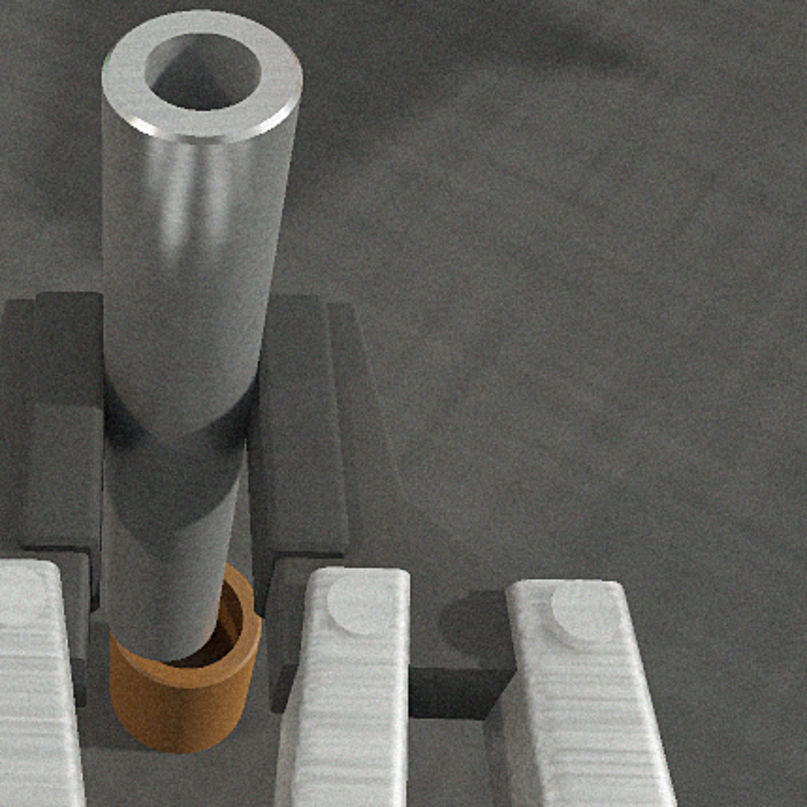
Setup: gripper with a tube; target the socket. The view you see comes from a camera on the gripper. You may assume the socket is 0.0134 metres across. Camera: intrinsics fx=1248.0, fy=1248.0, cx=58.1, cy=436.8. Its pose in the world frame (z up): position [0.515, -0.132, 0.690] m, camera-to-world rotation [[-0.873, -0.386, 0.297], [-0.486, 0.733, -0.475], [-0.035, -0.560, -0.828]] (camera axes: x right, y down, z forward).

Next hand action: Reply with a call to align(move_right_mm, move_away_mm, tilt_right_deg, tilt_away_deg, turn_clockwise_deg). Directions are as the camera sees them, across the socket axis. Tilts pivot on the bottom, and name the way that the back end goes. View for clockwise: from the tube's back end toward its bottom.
align(2.8, 3.0, 0, 0, 0)
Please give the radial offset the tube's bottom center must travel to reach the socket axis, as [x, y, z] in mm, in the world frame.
[-1.5, -3.8, 0.0]
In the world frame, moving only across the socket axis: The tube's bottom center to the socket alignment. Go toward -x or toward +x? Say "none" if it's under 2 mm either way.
none
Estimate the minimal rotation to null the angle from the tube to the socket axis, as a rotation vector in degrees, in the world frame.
[0, 0, 0]
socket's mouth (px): (185, 615)
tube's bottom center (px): (161, 609)
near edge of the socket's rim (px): (181, 668)
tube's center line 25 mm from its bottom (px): (170, 492)
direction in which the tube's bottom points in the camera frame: [0.03, 0.56, 0.83]
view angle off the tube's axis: 26°
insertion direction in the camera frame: [0.03, 0.56, 0.83]
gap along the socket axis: 7.0 mm
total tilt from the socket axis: 0°
